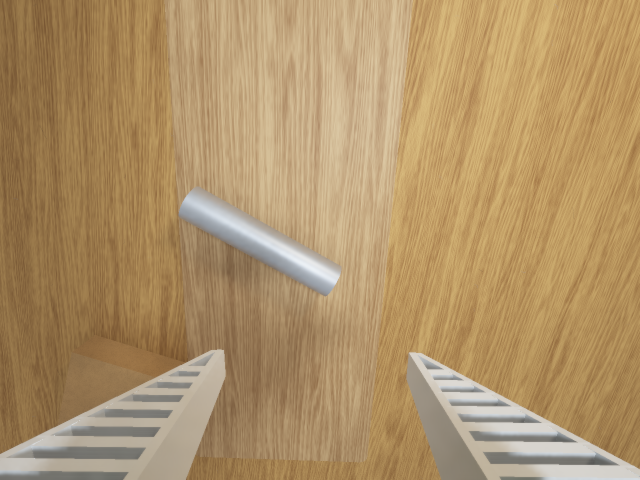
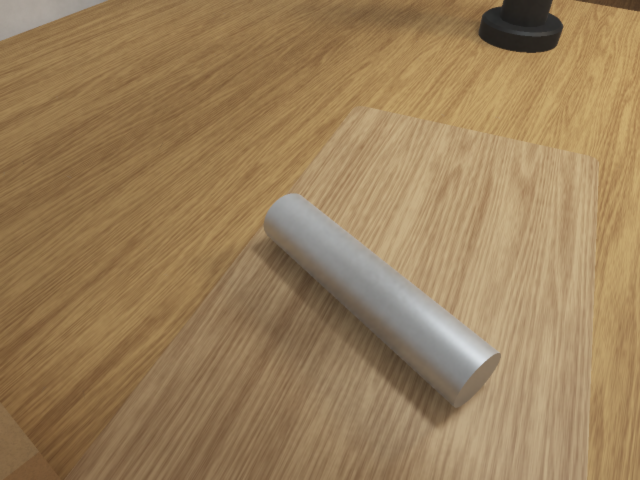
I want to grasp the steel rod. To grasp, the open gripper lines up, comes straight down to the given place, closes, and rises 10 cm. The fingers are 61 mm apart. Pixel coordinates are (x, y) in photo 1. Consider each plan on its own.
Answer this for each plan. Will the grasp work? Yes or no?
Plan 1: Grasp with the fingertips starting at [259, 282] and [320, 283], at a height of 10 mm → No
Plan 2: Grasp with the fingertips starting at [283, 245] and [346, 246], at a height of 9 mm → No
